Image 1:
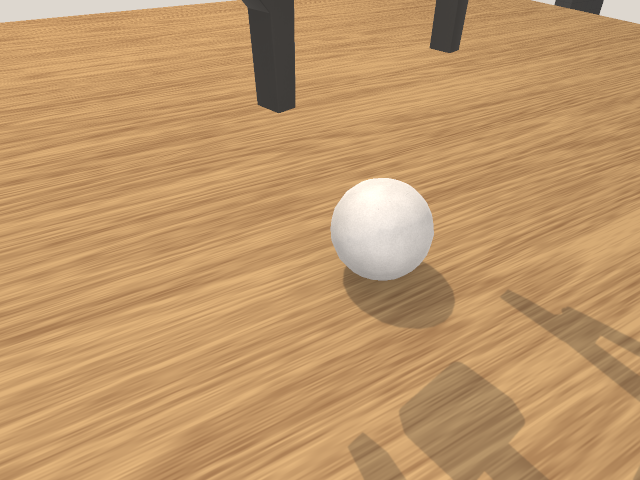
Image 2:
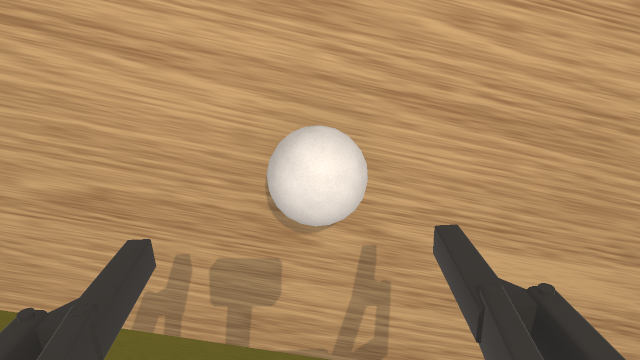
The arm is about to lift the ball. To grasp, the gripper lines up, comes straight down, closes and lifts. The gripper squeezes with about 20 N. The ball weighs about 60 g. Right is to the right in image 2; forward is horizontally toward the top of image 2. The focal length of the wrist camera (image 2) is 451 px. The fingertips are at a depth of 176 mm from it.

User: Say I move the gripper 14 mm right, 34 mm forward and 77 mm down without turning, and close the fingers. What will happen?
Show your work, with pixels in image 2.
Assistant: Open fingertips: (218, 117) and (428, 108)
Their height above the table: 40 mm
Way in: clear.
Between the pads: nothing. They close 7 mm to the side of it.
Answer: The fingers miss it, and close on air.

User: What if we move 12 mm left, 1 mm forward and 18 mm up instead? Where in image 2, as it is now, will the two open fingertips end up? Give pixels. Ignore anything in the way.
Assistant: (101, 280) and (412, 265)

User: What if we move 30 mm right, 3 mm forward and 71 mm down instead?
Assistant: (251, 176) and (455, 167)

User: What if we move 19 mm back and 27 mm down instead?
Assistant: (178, 258) and (414, 247)

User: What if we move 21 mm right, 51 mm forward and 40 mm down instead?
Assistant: (215, 100) and (468, 88)

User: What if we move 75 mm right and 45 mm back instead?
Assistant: (345, 341) and (597, 329)

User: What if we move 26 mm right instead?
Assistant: (221, 252) and (500, 239)

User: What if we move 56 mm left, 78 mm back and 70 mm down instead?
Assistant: (113, 305) and (296, 296)
